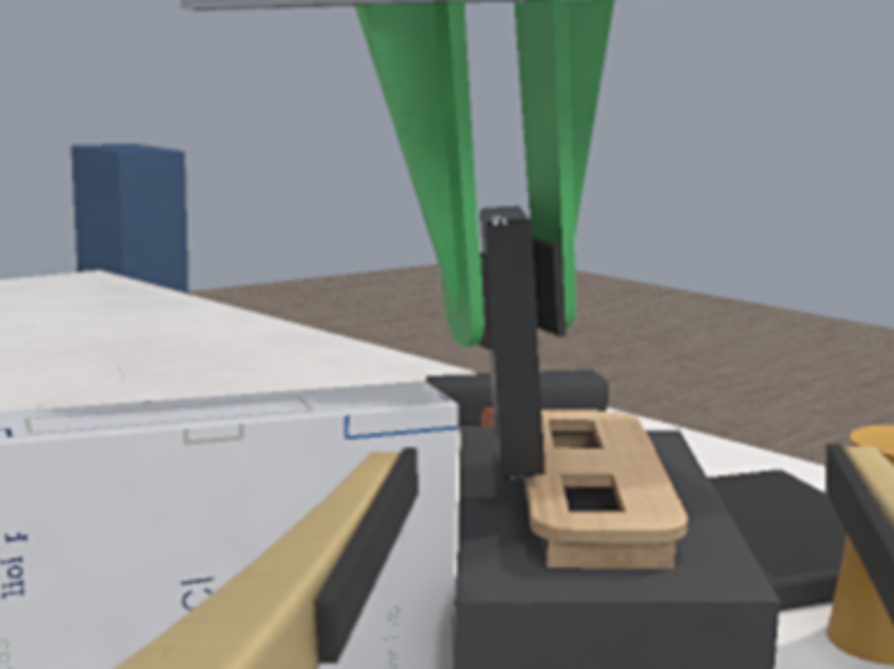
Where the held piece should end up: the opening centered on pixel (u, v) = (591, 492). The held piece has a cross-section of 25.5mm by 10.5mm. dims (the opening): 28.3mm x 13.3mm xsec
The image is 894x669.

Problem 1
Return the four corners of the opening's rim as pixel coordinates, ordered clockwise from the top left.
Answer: (559,473), (613,473), (627,513), (568,512)

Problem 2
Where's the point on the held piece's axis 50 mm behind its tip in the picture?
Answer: (507,263)

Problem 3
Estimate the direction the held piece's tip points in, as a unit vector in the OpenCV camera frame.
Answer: [0.04, 0.97, 0.26]

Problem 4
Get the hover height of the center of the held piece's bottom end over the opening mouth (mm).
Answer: 1.9 mm

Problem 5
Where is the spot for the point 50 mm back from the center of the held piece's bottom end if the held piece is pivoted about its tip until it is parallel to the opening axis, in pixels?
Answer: (527,262)

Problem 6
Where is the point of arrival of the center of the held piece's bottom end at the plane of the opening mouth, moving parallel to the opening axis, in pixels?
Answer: (519,468)

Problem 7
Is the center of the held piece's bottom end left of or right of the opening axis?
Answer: left

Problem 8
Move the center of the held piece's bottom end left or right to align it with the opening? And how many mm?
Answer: right, 17.7 mm

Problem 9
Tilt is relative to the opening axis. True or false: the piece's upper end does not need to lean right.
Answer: false

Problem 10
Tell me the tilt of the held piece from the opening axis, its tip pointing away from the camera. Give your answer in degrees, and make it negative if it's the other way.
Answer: 1

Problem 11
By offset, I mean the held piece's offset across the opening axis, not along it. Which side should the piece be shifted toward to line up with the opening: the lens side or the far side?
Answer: the lens side

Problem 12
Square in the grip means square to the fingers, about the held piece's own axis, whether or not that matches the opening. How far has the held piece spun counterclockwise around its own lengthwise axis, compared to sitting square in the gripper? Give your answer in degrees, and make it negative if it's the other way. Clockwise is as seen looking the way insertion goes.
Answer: -20
